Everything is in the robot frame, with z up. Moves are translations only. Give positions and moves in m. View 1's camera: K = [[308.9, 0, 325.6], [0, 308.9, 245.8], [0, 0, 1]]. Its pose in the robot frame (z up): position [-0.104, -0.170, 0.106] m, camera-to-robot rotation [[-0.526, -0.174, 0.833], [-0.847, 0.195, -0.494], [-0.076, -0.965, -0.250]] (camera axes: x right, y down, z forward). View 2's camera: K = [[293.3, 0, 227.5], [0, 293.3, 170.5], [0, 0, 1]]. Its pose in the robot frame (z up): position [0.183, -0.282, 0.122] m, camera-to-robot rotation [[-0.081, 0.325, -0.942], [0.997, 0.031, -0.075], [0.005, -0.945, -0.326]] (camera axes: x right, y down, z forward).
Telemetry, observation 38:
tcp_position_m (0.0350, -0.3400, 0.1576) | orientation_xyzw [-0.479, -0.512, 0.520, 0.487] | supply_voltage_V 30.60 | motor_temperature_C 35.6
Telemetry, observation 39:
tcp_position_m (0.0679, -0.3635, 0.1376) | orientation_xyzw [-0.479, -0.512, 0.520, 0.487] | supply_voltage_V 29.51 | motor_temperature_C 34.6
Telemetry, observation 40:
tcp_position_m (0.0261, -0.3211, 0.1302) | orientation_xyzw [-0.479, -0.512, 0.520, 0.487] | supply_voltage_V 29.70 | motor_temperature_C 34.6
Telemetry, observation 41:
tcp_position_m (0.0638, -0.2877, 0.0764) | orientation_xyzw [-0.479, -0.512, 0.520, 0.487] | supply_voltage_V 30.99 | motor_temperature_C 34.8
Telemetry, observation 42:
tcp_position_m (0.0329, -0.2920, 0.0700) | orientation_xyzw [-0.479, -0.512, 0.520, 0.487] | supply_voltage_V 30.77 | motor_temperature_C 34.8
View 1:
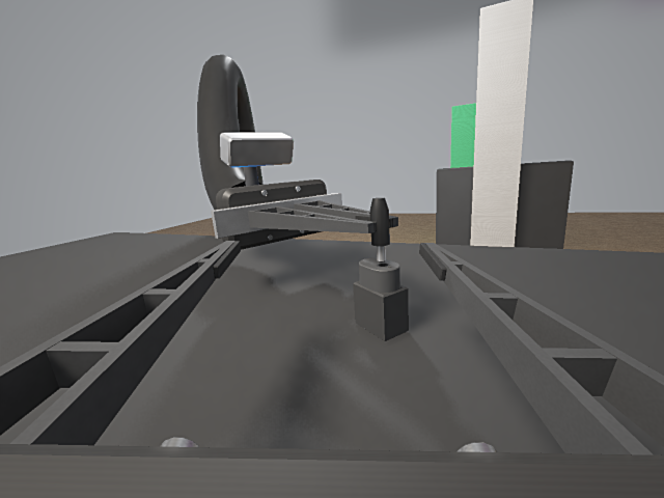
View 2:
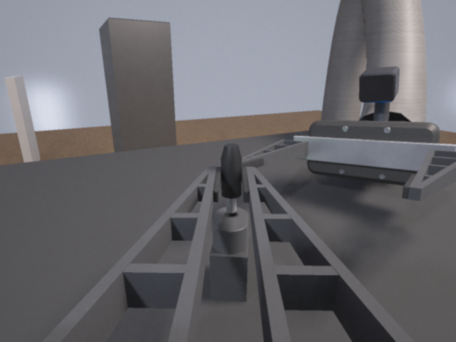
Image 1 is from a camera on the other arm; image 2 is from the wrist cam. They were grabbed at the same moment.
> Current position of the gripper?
(0.0329, -0.2920, 0.0700)
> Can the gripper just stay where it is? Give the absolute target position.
(0.0329, -0.2920, 0.0700)
